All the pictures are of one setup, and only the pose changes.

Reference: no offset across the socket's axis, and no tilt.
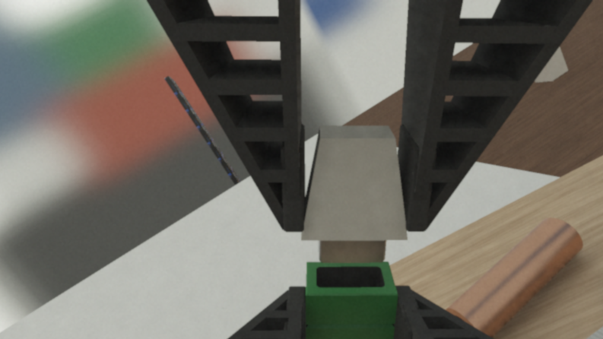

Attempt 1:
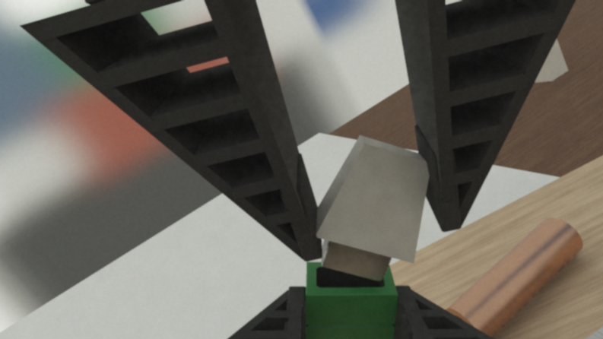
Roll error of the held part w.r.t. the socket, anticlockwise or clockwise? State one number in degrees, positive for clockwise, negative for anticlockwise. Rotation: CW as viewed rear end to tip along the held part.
0
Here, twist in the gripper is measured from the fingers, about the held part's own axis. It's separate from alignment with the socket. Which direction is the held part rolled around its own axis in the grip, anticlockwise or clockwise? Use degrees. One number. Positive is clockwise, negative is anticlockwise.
-4
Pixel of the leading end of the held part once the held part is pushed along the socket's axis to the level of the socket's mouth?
(350, 277)

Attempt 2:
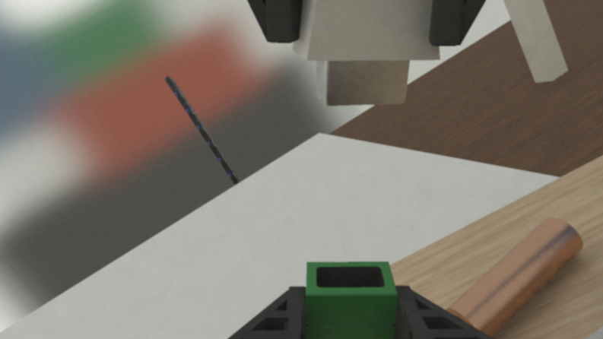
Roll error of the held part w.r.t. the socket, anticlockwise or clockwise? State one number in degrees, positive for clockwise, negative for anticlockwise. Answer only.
-13
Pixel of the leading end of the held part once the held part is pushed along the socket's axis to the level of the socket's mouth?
(351, 293)

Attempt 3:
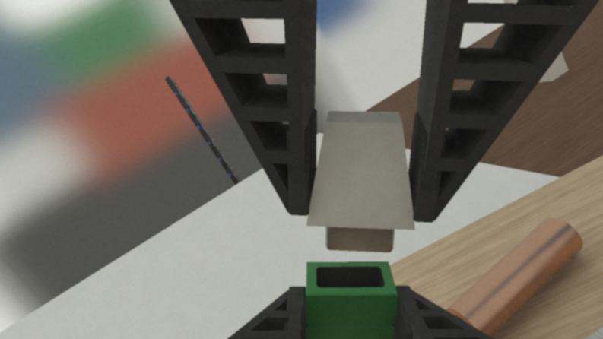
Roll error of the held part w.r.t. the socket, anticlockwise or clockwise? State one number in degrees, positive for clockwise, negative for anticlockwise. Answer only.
6
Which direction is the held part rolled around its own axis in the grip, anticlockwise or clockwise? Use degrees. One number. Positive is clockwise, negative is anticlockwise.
0
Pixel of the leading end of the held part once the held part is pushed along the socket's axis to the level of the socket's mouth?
(357, 276)

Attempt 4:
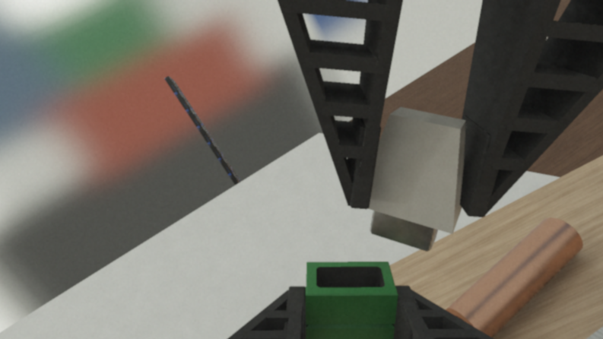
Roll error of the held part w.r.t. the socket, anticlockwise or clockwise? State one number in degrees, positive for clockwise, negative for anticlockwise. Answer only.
26
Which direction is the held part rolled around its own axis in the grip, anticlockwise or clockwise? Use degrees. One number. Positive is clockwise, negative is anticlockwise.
26
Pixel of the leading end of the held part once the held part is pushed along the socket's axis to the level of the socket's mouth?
(399, 264)

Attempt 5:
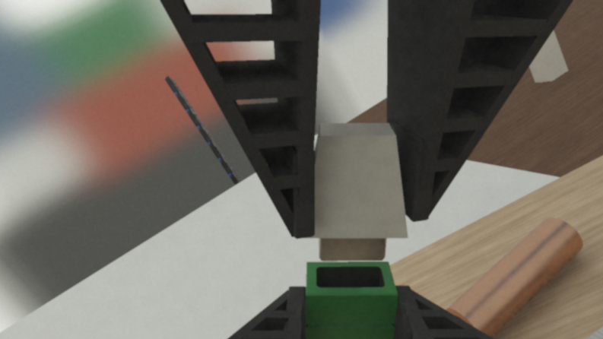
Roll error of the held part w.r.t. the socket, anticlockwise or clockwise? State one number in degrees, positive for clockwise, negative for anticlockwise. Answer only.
0
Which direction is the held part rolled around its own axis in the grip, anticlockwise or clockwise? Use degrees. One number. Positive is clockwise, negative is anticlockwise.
15
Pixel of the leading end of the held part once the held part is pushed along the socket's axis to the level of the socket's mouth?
(349, 276)

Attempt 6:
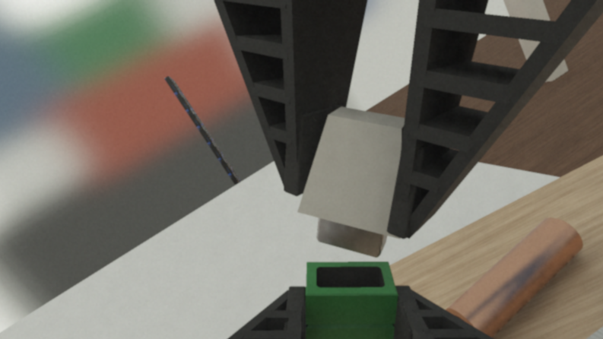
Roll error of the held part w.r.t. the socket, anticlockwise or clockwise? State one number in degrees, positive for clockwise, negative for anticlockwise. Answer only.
21
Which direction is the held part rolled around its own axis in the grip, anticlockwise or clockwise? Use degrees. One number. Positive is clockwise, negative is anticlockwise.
-14
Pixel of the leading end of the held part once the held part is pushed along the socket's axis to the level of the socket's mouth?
(349, 275)

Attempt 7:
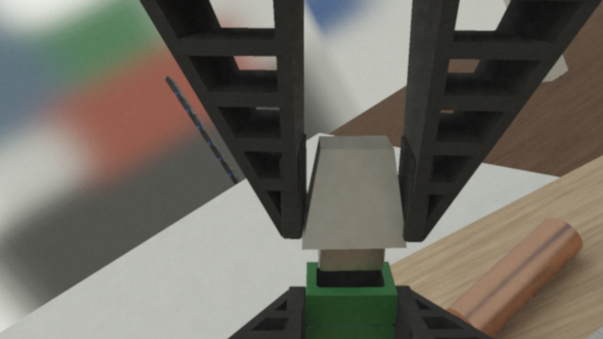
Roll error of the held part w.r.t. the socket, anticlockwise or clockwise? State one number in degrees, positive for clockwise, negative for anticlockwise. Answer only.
-1
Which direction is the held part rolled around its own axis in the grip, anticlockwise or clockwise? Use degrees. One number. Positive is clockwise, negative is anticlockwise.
-5
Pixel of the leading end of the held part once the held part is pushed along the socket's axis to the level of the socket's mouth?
(349, 275)
